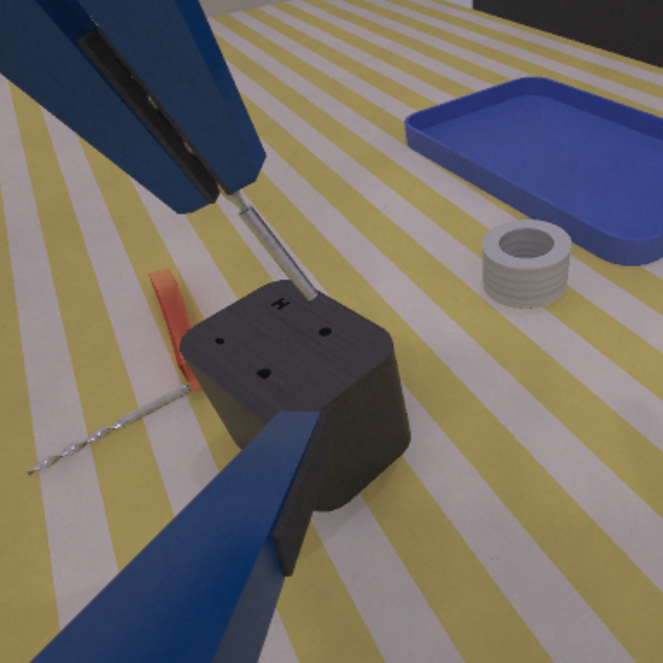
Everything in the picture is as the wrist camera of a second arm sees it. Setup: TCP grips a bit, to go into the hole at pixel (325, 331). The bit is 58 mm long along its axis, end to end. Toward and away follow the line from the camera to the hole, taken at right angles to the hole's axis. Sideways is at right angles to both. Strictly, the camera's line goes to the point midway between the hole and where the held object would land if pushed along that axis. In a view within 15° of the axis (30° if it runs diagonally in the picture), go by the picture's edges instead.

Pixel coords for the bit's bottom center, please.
[312, 296]
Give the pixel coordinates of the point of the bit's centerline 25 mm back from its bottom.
[247, 213]
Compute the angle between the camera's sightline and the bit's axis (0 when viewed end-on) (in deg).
63°
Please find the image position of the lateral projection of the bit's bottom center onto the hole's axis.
[305, 268]
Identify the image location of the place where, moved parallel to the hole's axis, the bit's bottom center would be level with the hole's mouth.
[333, 360]
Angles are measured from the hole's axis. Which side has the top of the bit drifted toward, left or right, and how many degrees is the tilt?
Left, 19°
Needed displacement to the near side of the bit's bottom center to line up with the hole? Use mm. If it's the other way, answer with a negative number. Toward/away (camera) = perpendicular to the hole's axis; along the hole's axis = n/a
-13
